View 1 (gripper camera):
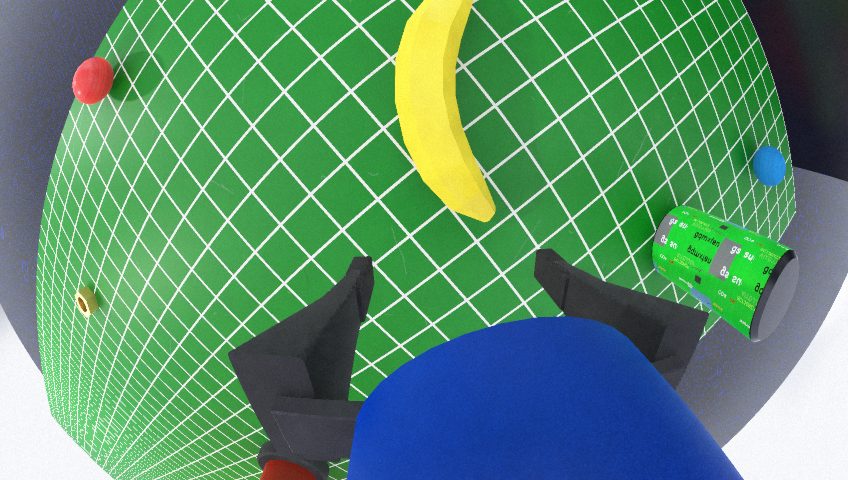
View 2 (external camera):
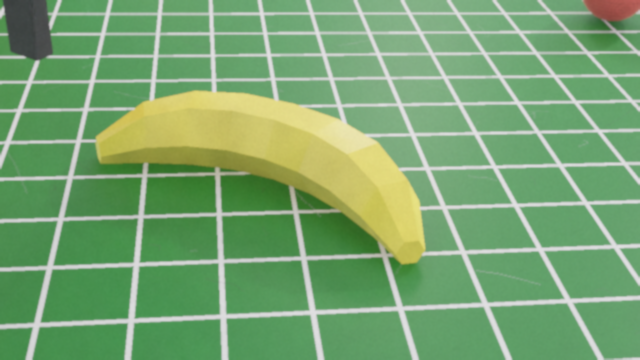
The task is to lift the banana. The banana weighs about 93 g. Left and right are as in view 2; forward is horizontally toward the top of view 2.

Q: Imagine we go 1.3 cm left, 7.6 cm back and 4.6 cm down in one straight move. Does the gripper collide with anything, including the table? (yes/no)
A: yes
